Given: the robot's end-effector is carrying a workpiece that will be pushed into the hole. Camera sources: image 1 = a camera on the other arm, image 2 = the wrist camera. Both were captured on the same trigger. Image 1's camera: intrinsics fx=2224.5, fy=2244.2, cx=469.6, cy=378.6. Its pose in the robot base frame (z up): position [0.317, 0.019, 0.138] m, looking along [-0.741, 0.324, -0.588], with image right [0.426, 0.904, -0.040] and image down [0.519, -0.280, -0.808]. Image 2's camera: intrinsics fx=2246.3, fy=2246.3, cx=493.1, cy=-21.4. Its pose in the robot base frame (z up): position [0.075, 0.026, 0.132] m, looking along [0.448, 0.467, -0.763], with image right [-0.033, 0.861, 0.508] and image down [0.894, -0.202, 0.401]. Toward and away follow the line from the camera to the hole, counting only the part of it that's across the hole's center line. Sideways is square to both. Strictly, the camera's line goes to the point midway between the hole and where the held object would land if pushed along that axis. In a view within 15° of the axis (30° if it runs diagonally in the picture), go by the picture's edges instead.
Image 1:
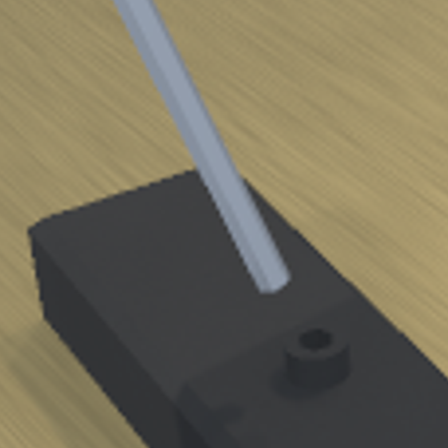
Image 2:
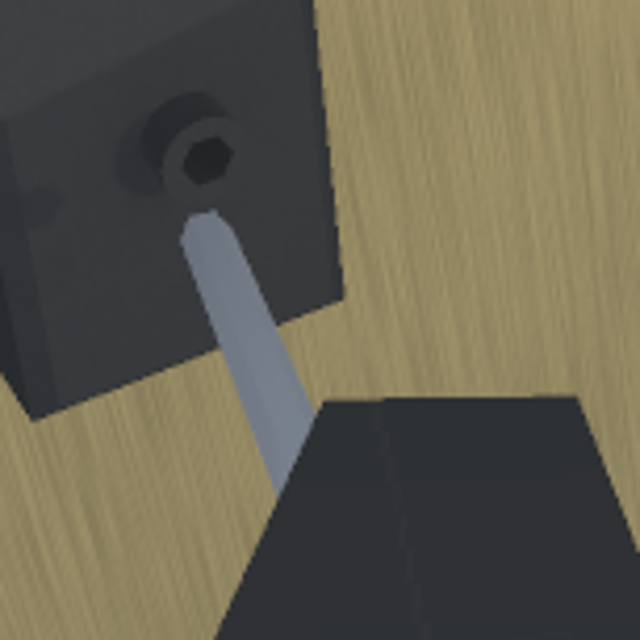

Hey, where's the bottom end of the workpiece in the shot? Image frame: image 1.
[275, 284]

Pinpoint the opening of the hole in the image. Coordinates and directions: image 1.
[315, 339]

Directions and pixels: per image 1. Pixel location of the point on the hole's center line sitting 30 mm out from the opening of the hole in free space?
[288, 57]

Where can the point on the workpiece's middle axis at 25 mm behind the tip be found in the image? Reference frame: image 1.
[157, 48]

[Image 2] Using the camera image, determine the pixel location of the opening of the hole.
[207, 160]

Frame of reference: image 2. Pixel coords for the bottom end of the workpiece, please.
[205, 233]

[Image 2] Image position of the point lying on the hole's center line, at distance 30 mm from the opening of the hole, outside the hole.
[433, 415]

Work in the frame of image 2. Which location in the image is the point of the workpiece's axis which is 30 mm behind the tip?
[288, 432]

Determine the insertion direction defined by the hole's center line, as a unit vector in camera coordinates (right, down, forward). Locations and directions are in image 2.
[-0.51, -0.40, 0.76]

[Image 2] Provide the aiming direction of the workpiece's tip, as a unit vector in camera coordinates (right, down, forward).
[-0.25, -0.22, 0.94]

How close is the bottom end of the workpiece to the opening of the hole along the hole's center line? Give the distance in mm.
7.5 mm

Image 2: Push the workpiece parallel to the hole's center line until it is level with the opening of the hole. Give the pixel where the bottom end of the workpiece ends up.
[157, 176]

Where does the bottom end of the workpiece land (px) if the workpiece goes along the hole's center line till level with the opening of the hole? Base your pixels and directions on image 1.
[282, 351]

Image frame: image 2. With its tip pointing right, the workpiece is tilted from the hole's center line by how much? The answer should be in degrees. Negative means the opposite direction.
5.7

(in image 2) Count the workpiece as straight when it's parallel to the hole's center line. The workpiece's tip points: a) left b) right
b

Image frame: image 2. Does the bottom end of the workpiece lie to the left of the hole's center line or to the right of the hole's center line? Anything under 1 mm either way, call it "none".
left

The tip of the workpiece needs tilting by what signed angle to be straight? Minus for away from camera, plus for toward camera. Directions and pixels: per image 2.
+20.0°

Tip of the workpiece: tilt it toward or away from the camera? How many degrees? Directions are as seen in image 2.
Toward, 20.0°

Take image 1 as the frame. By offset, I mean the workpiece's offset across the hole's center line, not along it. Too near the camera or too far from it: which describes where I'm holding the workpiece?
Too near the camera.

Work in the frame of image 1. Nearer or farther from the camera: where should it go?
farther
